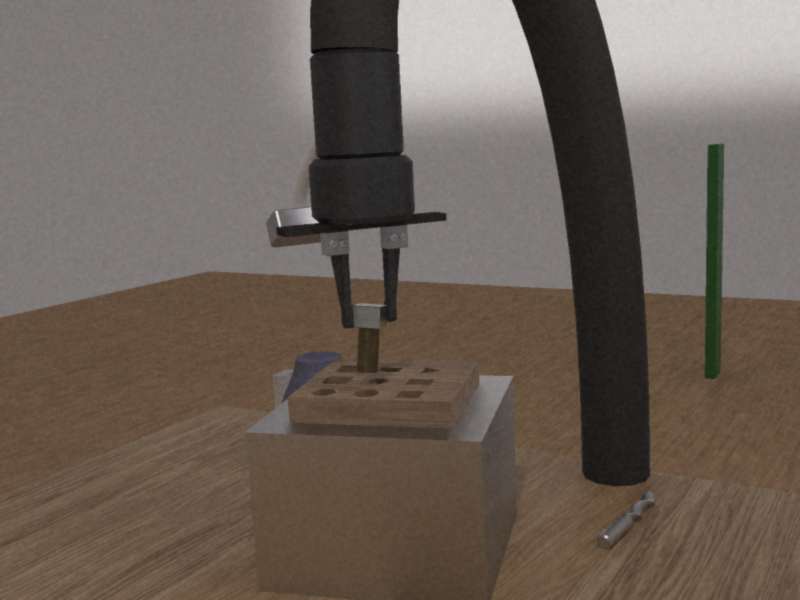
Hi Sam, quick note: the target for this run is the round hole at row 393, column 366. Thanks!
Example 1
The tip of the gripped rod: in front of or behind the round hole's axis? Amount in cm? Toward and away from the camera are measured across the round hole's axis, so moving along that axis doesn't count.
Can't tell exactly from this view: somewhere between 0.70 cm behind and 1.90 cm behind. I'd look again from closer, or from another side.
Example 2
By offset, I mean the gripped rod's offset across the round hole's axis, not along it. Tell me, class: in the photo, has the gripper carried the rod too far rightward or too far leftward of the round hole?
It has carried it too far rightward.
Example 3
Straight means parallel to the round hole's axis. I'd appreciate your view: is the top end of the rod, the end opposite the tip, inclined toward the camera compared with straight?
No
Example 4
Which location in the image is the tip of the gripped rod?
(367, 371)
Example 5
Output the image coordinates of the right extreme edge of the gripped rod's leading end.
(377, 371)
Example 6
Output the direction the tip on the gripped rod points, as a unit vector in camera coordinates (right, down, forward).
[-0.05, 1.00, 0.08]
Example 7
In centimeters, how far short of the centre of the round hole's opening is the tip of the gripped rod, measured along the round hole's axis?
1.21 cm
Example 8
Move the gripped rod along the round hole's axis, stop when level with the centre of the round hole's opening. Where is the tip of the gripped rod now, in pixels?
(368, 387)
